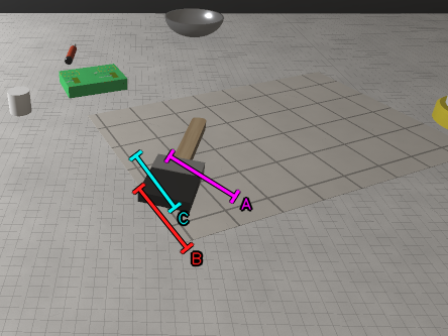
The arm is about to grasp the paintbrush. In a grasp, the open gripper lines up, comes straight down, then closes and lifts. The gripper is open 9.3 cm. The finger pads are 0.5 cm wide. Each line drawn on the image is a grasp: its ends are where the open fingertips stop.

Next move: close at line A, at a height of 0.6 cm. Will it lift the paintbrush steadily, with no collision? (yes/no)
yes
